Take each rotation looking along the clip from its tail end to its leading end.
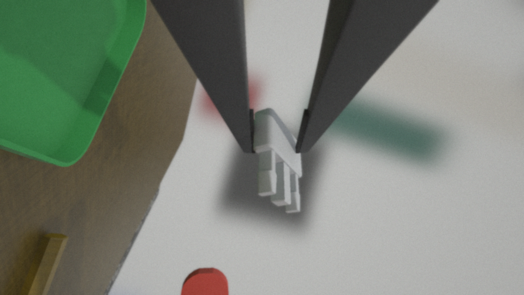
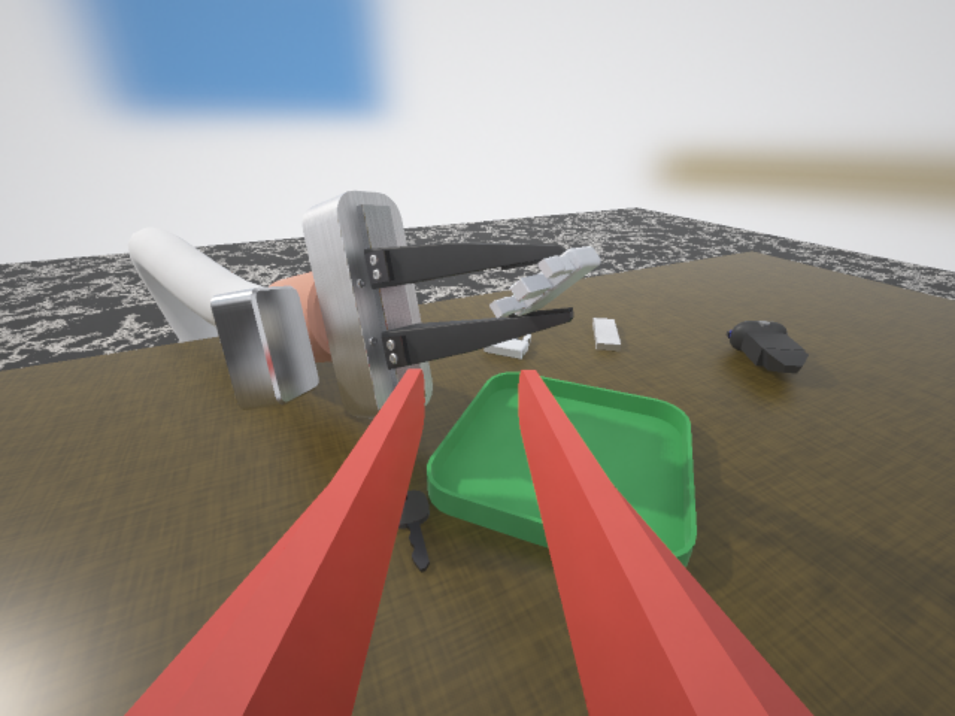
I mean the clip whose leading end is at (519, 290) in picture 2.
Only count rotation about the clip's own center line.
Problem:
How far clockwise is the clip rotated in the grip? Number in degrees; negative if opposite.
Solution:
28
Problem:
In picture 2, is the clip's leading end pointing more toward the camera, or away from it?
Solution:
Toward
